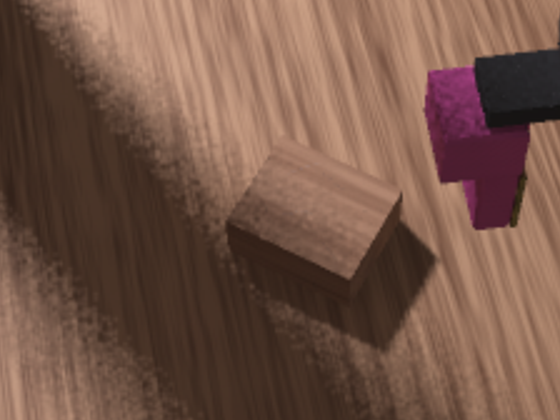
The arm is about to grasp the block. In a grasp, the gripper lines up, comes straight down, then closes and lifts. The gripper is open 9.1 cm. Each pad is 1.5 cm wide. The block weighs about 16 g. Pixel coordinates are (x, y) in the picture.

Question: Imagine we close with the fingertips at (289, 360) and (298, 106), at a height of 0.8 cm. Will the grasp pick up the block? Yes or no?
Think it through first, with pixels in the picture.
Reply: Way in: clear.
The fingers overlap it by 1.1 cm from their tips.
Width at the pads: 4.3 cm
Once gripped, the pads press on it about 5° from head-on.
Weight: about 16 g
Center of mass: (315, 220), 0.7 cm horizontally from the middle of where it's gripped
The pads can hold that.
Answer: Yes
